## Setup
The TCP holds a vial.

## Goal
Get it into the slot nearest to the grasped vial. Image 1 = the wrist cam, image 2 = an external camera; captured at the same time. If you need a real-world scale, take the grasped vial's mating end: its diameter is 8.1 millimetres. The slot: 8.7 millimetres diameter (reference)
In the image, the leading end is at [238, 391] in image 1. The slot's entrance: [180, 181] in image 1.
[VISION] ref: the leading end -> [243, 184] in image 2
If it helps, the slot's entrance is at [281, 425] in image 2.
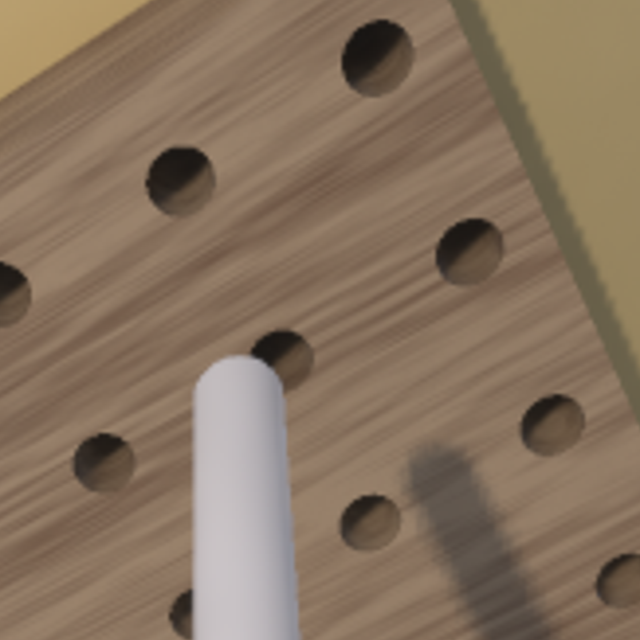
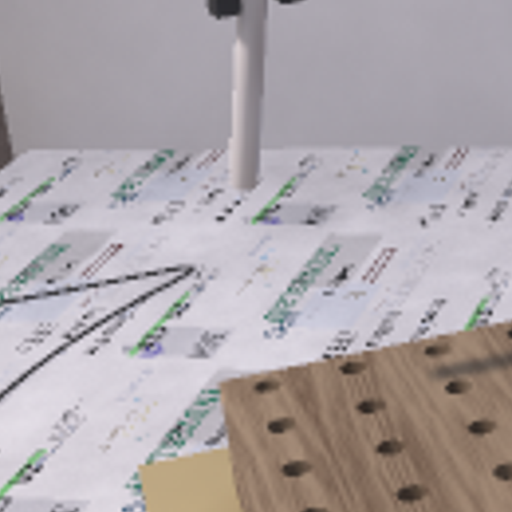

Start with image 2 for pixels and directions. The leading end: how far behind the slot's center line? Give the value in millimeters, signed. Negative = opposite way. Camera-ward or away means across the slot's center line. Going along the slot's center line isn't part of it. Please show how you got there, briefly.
Image 2: leading end at [243, 184], slot at [281, 425]
Image 1: leading end at [238, 391], slot at [180, 181]
Let g be the gap along the axis, d the offset away from image 2's camera, and s the offset to the right in image 2
s ≈ 0.0 mm
In image 2 it looks 67.9 mm out along the axis: 0.89 g + 0.47 d = 67.9
In image 1 it looks 0.7 mm across the axis (right is positive): 0.98 d + 0.18 s = 0.7
Solving: g = 75.9 mm, d = 0.7 mm
So: +0.7

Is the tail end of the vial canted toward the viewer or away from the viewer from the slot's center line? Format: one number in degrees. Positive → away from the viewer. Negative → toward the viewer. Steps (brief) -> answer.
If it were straight, the vial would be seen about 70° from end-on
It's seen about 62° from end-on
Its tail end leans 70 - 62 = 8° toward the viewer, so its leading end points away from the viewer
So: -8
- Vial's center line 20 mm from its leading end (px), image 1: [243, 524]
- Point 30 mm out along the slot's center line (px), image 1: [196, 249]
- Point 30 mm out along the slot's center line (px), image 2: [267, 334]
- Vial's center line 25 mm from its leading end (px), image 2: [247, 104]
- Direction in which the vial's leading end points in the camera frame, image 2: [-0.11, 0.89, 0.45]
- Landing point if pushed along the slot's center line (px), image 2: [281, 424]
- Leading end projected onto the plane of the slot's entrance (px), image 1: [185, 179]
